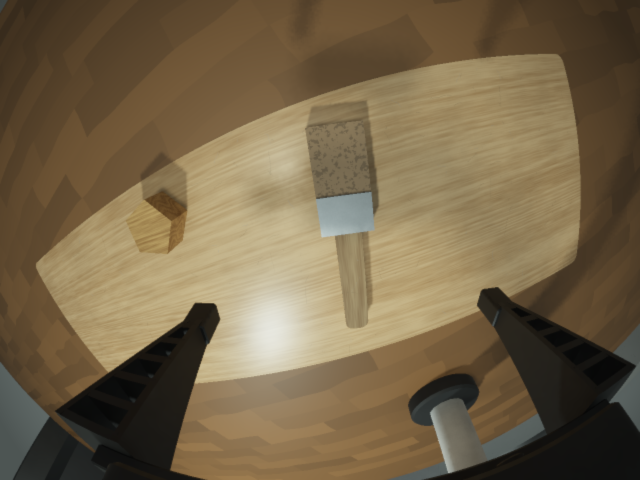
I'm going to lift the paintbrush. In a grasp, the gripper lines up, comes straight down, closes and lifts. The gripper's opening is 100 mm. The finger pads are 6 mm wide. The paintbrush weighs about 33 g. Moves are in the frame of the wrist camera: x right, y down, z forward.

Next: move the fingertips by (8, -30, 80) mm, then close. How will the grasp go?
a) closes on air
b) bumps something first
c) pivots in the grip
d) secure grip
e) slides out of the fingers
a

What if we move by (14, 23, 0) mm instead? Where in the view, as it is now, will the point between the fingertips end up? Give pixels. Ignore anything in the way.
(390, 365)

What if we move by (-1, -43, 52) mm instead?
(340, 206)
